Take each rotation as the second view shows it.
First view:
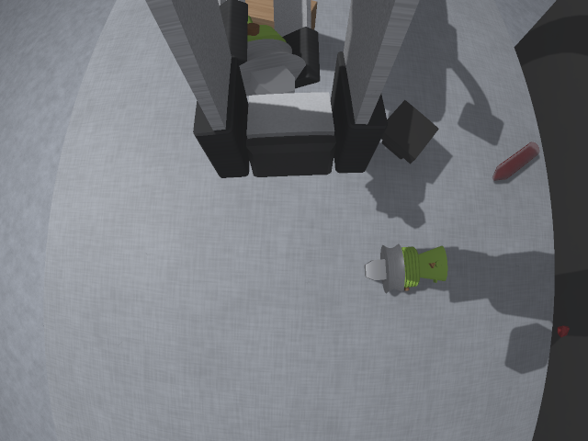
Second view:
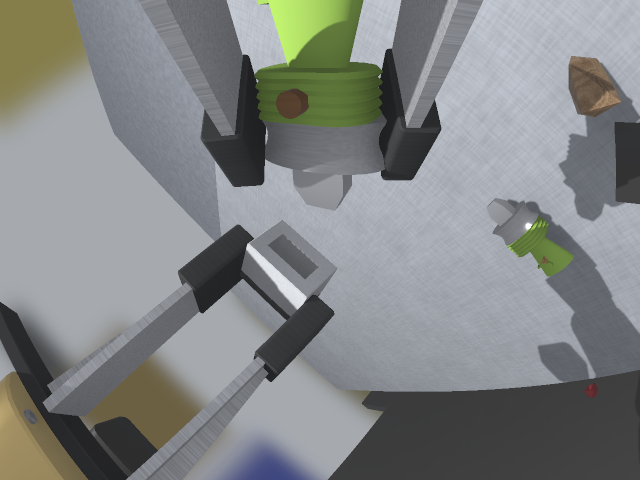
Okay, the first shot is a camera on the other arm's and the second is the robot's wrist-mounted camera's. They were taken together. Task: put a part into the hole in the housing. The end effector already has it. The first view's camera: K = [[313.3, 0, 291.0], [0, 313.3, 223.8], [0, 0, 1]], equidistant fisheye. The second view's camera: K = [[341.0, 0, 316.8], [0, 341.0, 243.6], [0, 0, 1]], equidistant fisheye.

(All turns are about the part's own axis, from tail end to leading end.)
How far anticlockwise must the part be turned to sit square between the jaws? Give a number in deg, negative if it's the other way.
26.8
